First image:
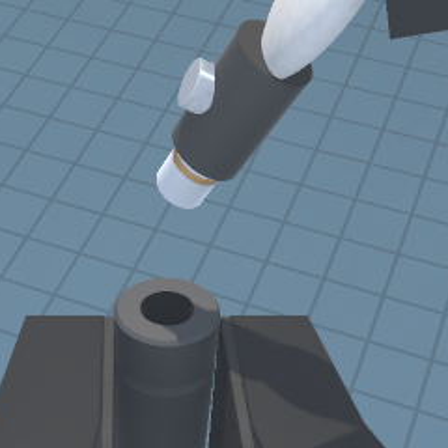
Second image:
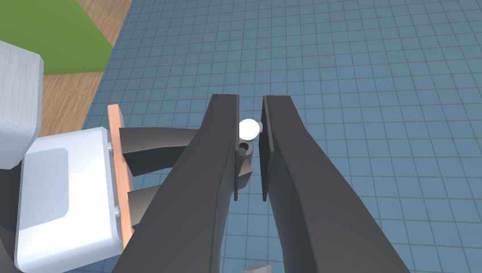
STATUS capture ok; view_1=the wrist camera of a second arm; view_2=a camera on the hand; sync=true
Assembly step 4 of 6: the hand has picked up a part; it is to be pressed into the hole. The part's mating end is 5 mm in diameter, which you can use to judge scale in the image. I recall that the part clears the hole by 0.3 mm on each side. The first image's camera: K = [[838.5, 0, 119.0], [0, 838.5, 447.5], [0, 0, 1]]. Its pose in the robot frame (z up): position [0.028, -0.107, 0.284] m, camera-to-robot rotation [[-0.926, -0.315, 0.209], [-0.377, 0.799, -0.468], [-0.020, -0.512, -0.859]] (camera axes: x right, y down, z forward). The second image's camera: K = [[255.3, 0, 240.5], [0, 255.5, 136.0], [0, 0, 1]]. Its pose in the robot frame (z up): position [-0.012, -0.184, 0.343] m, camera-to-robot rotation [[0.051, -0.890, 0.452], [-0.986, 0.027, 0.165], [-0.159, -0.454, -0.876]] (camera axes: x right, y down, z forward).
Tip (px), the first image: (178, 188)
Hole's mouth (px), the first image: (167, 308)
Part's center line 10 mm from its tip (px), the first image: (235, 109)
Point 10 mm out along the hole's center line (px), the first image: (171, 225)
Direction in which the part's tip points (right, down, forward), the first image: [-0.43, 0.43, 0.80]
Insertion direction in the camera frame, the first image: [0.00, 0.67, 0.75]
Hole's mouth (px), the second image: (243, 146)
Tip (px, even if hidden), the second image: (248, 135)
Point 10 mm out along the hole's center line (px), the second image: (244, 137)
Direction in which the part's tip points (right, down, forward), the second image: [0.03, 0.03, 1.00]
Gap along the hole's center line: 12.7 mm
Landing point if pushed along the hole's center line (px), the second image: (247, 146)
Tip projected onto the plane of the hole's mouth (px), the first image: (172, 296)
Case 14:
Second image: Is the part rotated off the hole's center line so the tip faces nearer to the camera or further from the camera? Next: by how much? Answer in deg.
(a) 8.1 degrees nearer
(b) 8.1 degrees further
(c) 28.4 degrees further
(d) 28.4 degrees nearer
c
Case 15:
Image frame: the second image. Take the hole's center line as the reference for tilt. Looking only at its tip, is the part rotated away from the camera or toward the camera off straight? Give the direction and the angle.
Away from the camera, 28.4°
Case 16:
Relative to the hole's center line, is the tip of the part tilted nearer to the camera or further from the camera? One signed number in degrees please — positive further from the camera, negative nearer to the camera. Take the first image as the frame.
11.4
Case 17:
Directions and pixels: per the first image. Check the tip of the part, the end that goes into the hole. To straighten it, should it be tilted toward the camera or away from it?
Toward the camera
